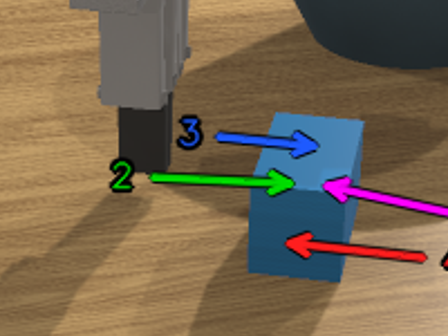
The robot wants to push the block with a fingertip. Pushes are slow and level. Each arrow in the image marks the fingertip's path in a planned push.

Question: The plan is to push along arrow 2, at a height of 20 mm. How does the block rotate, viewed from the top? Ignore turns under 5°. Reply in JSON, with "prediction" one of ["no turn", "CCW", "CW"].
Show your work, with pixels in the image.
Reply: The push goes from (153, 177) to (289, 183).
In the image, it goes mostly right.
The center of mass is at (307, 194). Projected to the push's height, it's at (307, 185).
The push's line passes through the center of mass.
Pushing right, through the center of mass, slides it with almost no turn.
Answer: {"prediction": "no turn"}
